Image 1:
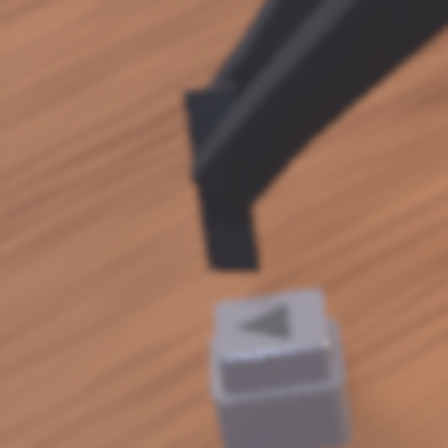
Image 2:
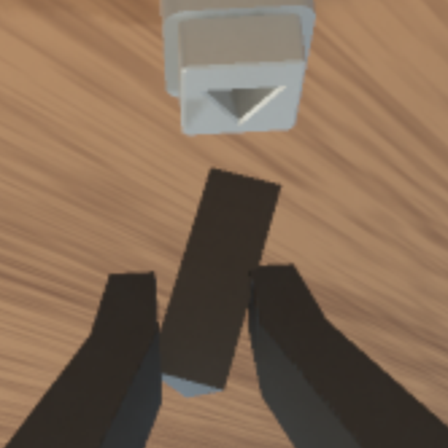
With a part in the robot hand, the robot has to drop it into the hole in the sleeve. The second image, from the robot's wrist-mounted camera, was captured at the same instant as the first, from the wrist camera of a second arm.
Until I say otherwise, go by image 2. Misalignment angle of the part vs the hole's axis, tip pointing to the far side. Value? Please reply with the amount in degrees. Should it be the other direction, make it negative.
1.9
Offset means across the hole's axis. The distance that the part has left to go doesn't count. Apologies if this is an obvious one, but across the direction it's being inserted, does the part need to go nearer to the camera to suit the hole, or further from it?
nearer
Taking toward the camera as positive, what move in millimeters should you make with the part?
3.0 mm
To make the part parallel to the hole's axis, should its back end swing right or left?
Right
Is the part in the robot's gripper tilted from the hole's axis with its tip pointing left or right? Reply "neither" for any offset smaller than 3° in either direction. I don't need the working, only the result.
Right
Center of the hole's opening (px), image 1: (270, 322)
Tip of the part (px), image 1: (243, 267)
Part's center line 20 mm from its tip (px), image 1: (226, 150)
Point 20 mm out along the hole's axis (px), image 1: (254, 224)
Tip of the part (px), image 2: (245, 185)
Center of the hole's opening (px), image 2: (241, 101)
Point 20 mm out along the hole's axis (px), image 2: (252, 228)
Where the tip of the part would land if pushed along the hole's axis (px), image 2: (238, 112)
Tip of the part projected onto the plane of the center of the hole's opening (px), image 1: (252, 323)
